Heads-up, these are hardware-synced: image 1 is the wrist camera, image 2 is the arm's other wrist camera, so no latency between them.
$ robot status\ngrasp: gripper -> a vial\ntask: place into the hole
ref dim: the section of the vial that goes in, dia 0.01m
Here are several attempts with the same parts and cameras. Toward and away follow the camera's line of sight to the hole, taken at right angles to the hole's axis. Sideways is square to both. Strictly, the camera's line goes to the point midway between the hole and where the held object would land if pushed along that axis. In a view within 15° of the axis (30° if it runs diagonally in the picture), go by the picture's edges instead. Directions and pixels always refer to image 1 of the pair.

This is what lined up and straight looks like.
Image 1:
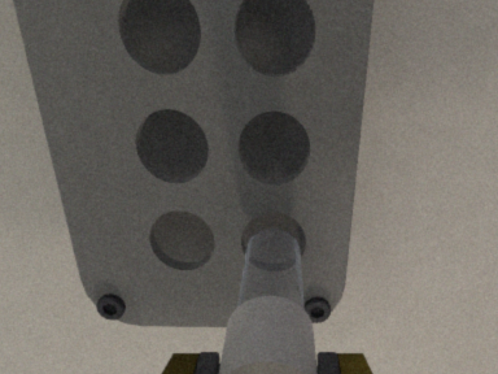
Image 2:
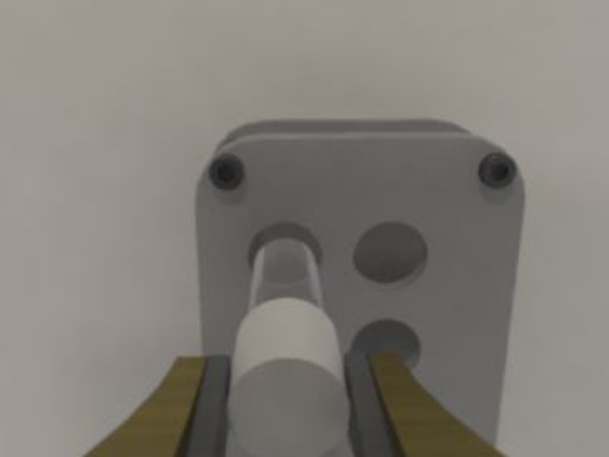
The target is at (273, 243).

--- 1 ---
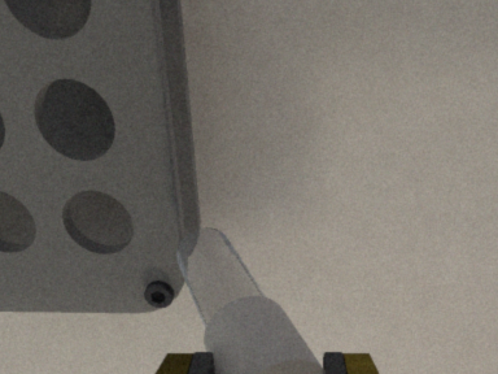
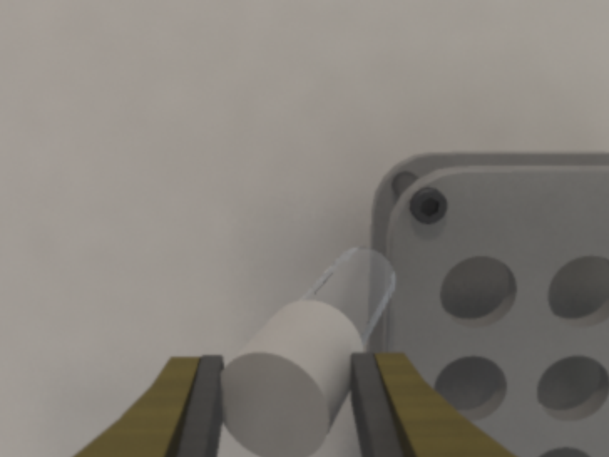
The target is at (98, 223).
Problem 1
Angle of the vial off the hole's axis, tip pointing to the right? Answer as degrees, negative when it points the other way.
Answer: -17
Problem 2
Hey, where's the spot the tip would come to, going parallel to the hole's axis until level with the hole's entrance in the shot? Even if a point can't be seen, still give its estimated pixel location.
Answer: (205, 244)
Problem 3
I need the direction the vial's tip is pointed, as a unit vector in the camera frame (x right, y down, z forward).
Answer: [-0.36, -0.53, 0.77]

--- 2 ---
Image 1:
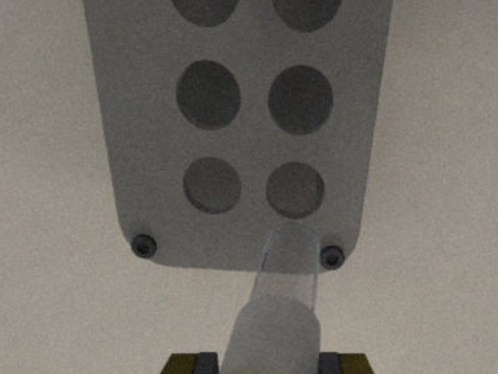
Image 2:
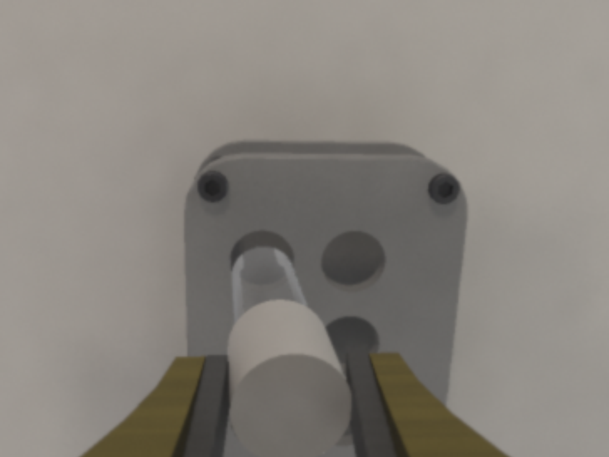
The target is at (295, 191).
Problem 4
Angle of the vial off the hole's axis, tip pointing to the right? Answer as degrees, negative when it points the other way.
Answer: 3
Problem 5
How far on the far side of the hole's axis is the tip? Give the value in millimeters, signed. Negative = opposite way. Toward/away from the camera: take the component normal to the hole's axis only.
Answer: 3.9
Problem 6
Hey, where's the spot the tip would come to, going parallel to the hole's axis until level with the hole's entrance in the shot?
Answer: (295, 209)
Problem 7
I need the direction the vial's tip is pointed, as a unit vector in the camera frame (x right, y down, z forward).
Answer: [0.10, -0.56, 0.82]

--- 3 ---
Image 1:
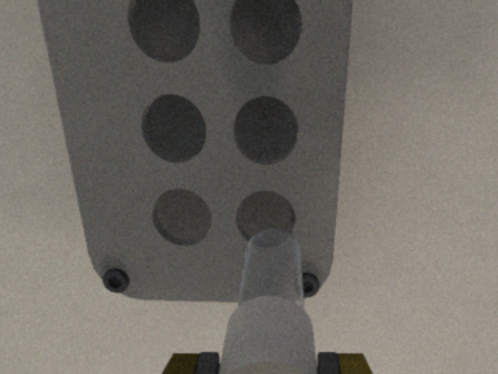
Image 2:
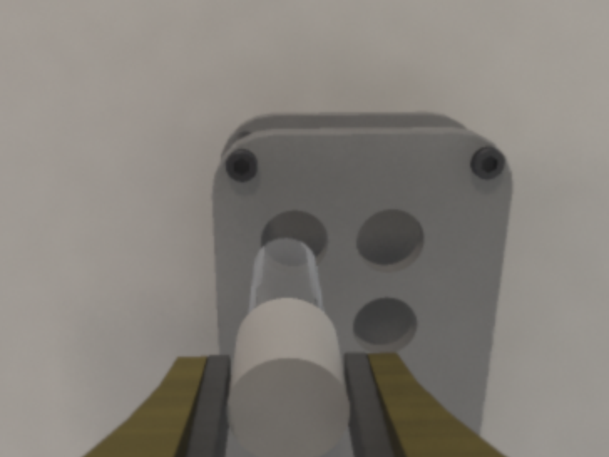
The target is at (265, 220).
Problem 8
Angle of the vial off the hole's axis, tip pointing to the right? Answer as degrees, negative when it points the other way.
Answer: -1
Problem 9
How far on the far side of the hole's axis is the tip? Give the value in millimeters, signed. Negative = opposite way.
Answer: 1.1
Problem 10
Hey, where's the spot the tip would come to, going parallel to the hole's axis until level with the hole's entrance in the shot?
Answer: (275, 226)
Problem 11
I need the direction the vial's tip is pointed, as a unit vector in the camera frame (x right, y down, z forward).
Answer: [0.00, -0.53, 0.85]

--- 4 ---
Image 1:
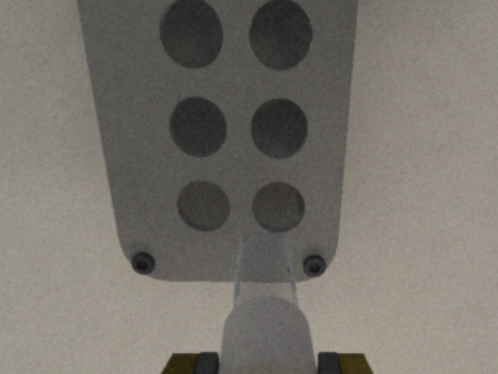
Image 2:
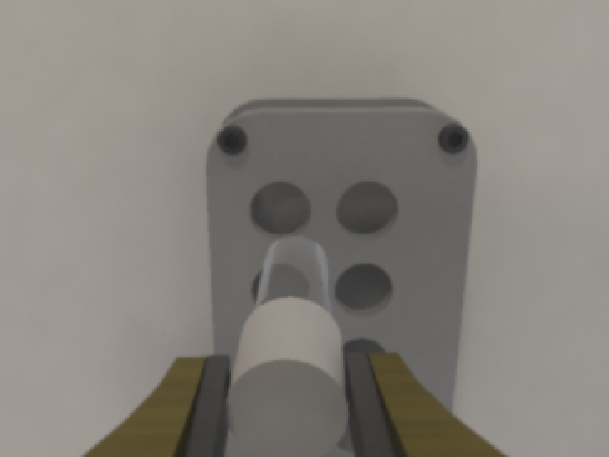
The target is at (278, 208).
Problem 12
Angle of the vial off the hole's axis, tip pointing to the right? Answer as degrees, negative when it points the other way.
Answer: -3
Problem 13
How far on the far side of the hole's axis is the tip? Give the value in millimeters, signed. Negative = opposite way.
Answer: -0.3
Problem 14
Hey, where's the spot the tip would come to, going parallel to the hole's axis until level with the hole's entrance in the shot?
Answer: (267, 206)
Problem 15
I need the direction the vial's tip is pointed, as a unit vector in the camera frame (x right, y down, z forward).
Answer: [-0.05, -0.52, 0.85]

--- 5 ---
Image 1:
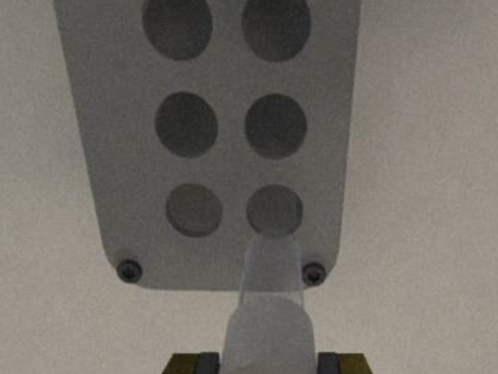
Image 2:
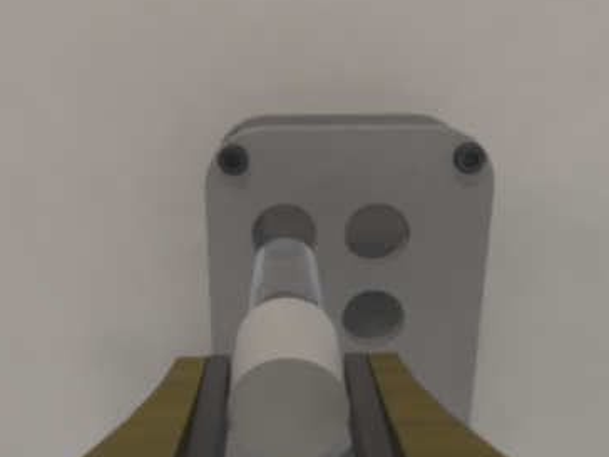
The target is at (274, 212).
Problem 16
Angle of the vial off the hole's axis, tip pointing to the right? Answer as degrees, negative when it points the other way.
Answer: 0
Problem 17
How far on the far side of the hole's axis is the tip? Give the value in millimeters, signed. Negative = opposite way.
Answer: 0.7
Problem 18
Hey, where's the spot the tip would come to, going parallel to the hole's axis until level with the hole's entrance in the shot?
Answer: (274, 215)
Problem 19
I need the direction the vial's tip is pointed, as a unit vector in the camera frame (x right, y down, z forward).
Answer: [0.00, -0.53, 0.85]
